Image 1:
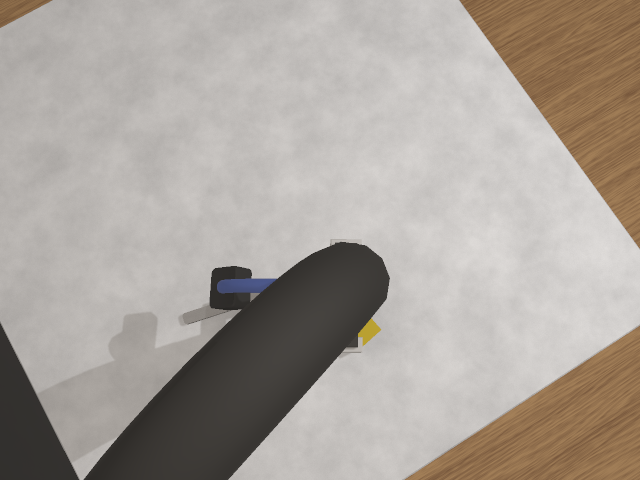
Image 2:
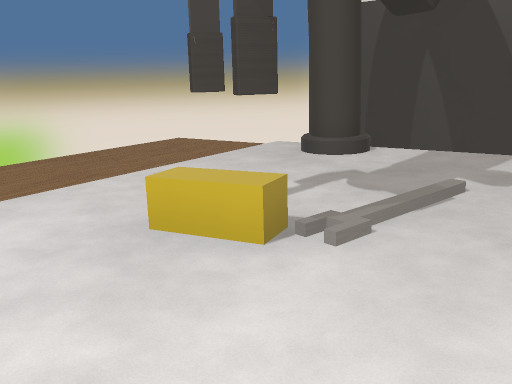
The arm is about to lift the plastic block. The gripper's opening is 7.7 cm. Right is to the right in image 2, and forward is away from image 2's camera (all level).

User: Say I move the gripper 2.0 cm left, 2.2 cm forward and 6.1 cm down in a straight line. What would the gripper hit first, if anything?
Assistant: The plastic block
